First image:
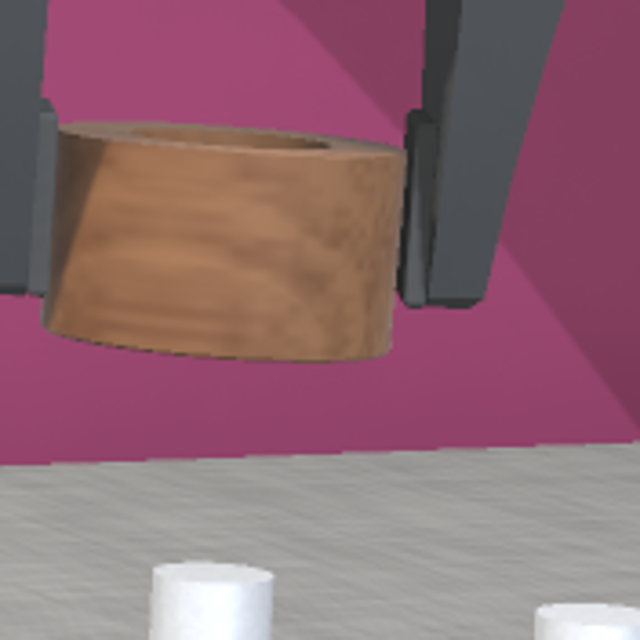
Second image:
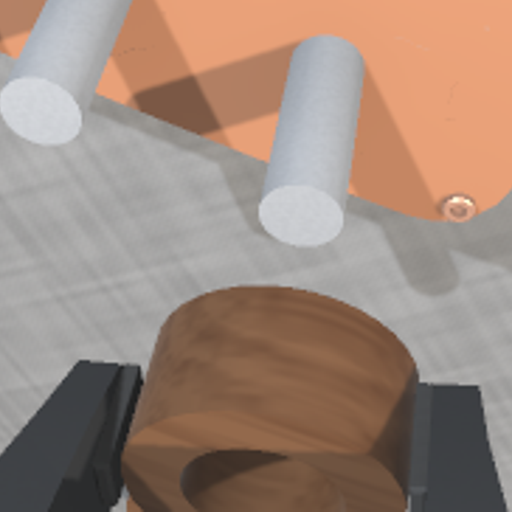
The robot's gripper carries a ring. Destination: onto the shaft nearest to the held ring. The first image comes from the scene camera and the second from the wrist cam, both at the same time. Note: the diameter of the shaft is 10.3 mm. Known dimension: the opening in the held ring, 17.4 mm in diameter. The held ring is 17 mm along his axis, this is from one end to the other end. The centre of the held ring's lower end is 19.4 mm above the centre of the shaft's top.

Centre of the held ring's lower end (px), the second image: [286, 371]
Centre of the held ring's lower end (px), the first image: [214, 339]
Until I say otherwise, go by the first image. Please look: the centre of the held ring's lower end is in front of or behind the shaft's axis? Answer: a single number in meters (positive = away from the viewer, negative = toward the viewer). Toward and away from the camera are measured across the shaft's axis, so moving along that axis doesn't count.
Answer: 0.0062
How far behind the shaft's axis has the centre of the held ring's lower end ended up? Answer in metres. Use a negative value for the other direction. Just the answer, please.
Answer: 0.0062
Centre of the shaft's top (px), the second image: [301, 216]
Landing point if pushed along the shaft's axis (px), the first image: [202, 560]
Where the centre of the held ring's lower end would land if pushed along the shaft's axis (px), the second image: [306, 253]
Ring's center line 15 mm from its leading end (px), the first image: [228, 166]
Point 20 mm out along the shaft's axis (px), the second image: [279, 339]
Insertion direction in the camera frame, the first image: [-0.03, 0.98, 0.19]
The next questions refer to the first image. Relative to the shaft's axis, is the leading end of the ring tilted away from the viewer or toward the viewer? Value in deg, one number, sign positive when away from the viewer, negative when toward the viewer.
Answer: -1
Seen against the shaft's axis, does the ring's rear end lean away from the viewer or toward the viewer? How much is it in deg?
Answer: Away, 1°
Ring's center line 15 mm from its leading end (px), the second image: [265, 478]
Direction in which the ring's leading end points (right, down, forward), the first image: [-0.06, 0.98, 0.17]
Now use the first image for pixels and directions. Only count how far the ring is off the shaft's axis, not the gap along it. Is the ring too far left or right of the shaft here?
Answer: left
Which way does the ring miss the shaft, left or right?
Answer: left
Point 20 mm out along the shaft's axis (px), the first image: [225, 342]
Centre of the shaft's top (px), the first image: [213, 573]
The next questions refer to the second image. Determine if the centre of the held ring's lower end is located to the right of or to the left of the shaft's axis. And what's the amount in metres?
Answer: Right, 0.0014 m
